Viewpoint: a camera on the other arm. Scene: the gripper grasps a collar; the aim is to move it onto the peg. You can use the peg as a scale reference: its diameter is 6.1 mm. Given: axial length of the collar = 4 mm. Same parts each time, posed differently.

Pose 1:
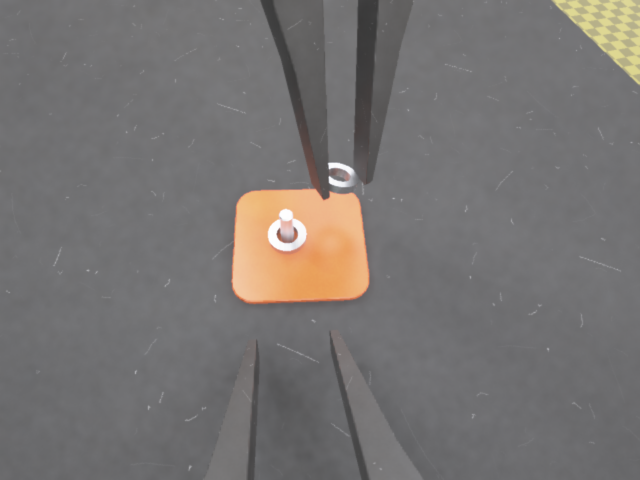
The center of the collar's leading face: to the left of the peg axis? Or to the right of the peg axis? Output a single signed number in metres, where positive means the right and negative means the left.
0.0218
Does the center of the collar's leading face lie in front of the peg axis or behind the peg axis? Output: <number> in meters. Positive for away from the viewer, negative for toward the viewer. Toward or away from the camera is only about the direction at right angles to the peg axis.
0.0135
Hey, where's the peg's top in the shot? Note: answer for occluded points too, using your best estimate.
(285, 214)

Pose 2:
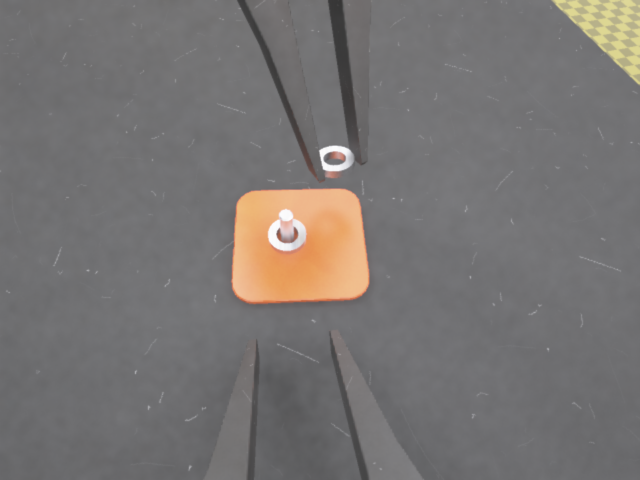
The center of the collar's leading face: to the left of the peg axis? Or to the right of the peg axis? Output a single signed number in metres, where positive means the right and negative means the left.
0.0212
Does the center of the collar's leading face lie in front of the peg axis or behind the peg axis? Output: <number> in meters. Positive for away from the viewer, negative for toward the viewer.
0.0241
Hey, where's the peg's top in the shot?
(285, 214)

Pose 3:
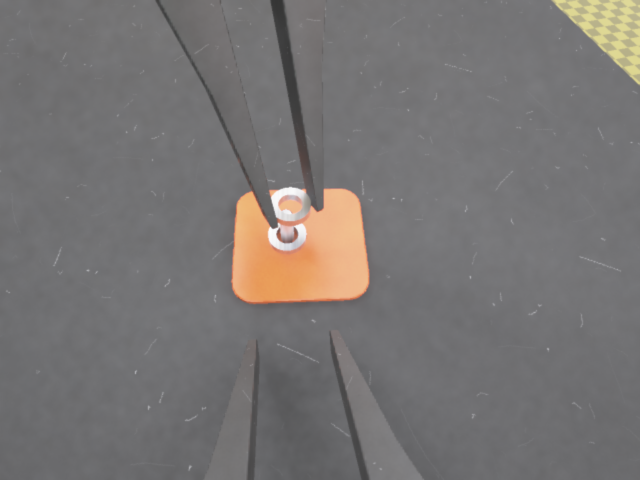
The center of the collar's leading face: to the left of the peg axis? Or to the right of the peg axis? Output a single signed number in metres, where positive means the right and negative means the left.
0.0022
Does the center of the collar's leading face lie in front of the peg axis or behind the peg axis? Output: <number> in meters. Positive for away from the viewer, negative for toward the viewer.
0.0019
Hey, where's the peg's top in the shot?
(285, 214)

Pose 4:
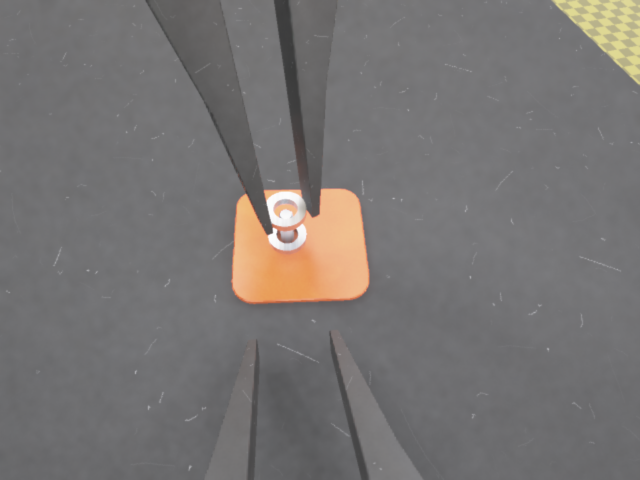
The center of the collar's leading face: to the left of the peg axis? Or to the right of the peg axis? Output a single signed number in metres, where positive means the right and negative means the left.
0.0000
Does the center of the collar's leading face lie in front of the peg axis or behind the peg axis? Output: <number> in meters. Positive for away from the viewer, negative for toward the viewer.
0.0000
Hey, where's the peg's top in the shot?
(285, 214)

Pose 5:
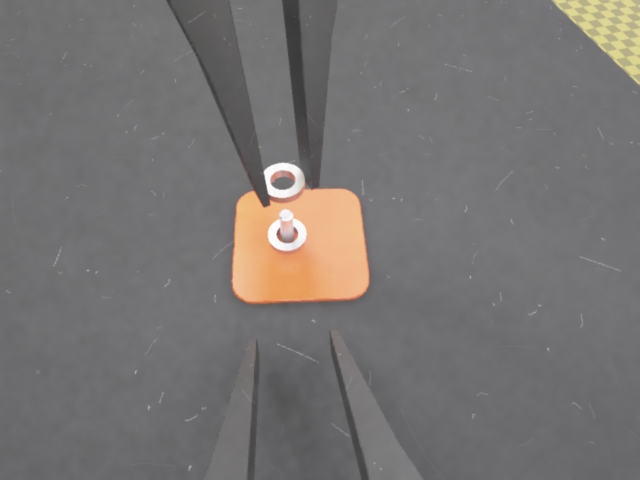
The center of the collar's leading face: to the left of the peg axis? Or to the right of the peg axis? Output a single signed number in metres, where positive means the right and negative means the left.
-0.0001
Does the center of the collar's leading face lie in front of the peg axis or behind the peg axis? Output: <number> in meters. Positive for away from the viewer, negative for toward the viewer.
0.0053
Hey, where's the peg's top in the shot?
(285, 214)

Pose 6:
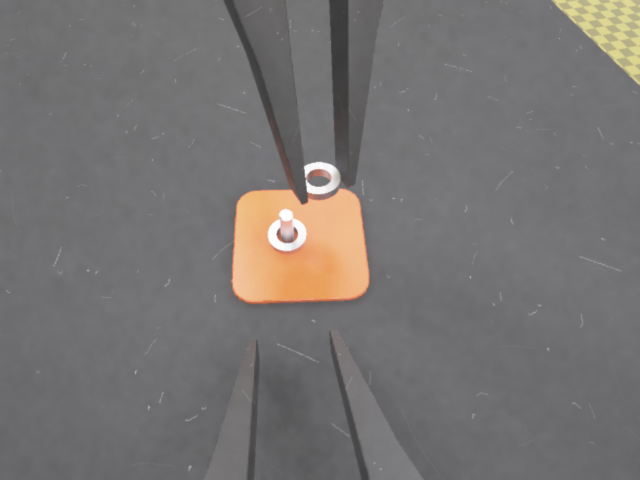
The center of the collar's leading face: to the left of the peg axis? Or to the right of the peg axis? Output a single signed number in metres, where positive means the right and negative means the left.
0.0142
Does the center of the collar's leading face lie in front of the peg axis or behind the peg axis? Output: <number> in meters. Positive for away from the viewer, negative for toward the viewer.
0.0064
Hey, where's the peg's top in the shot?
(285, 214)

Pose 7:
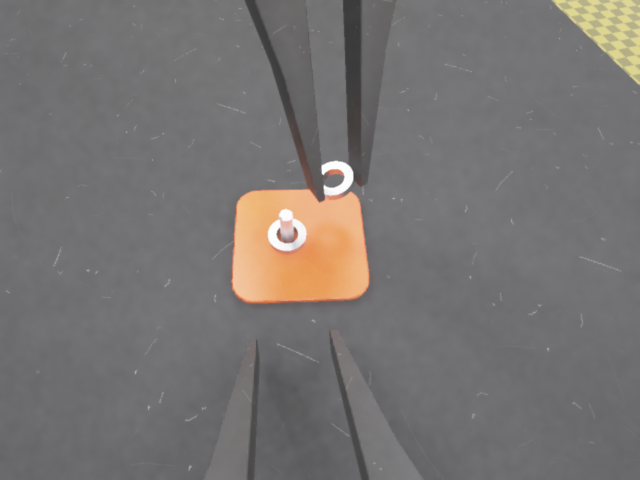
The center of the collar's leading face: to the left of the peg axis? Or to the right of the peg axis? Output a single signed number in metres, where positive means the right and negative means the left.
0.0213
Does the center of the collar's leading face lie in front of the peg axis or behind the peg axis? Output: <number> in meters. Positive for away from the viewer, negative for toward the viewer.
0.0155
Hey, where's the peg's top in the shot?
(285, 214)

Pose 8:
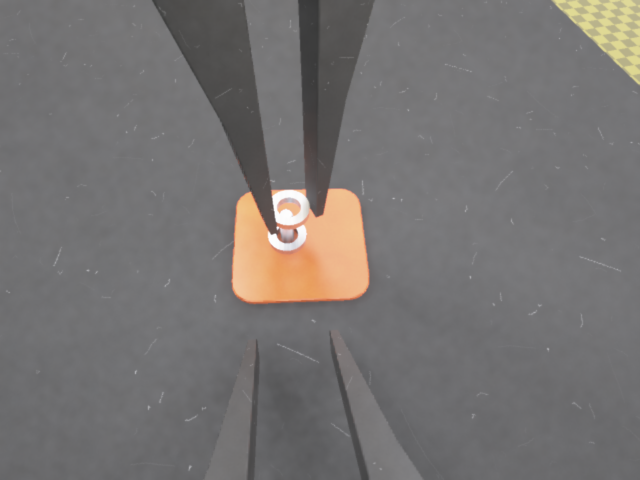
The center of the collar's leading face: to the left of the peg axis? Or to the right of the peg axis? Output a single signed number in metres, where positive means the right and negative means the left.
0.0015
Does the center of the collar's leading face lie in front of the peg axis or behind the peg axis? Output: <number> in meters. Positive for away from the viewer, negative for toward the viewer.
0.0006
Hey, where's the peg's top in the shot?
(285, 214)
